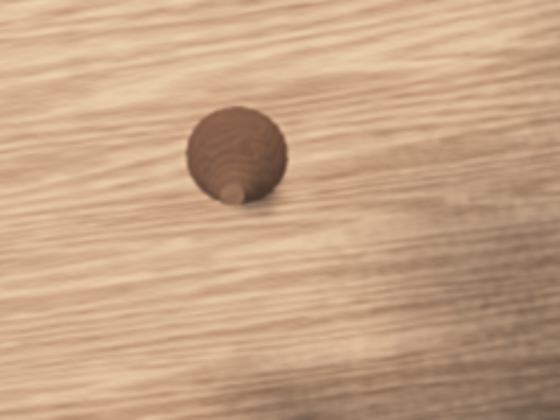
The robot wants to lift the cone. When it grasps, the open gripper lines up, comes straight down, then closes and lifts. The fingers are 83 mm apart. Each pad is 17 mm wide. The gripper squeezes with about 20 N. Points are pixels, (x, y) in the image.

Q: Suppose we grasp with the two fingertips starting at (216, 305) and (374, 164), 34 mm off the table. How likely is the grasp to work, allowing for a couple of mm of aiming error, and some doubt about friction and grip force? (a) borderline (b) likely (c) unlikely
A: c
